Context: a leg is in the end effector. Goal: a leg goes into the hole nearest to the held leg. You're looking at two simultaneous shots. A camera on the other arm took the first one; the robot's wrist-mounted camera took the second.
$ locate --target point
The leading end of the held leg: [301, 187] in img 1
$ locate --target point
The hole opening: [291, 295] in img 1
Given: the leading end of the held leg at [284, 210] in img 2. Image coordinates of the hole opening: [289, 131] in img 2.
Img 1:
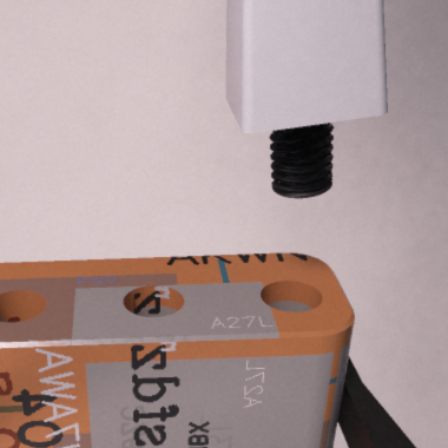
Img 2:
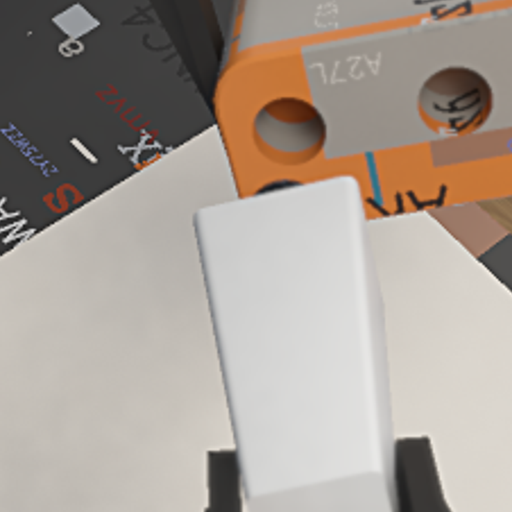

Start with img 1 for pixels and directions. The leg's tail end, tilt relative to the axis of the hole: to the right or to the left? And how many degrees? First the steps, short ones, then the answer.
Tip at [301, 187]
20 mm back along its center line: [300, 60]
If it were straight, that would be at [315, 60]
The difference has a component of 15.0 px to the left
At about 6.88 px/mm, that's 15.0 / 6.88 = 2.2 mm
Its tail end leans asin(2.2 / 20) = 6° that way, so its tip points to the right
Answer: left, 6°
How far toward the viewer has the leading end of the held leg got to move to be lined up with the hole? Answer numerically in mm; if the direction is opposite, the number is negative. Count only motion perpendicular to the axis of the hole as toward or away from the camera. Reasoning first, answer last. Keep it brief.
Img 1: tip at [301, 187], hole at [291, 295]
Img 2: tip at [284, 210], hole at [289, 131]
Let g be the gap along the axis, d the offset away from img 1's camera, and s the offset to the right in img 1
s ≈ -0.2 mm
In img 1 it looks 17.8 mm out along the axis: 0.86 g + 0.51 d = 17.8
In img 2 it looks 10.3 mm out along the axis: 0.45 g + 0.89 d + 0.05 s = 10.3
Solving: g = 19.7 mm, d = 1.6 mm
Answer: 1.6
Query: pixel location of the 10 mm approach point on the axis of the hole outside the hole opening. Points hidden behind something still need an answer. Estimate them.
[296, 244]
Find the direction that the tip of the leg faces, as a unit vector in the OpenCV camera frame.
[0.13, 0.83, 0.54]
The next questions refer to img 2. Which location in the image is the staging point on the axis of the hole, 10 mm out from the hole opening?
[286, 164]
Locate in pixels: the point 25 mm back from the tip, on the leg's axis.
[297, 312]
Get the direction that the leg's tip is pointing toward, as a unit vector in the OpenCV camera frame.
[-0.10, -0.62, 0.78]
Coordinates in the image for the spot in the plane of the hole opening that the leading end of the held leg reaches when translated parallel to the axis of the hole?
[290, 143]
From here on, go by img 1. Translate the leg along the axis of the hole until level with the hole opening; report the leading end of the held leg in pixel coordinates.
[290, 290]
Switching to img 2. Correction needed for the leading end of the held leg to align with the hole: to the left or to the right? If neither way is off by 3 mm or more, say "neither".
neither
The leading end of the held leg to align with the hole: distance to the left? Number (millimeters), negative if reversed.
0.3
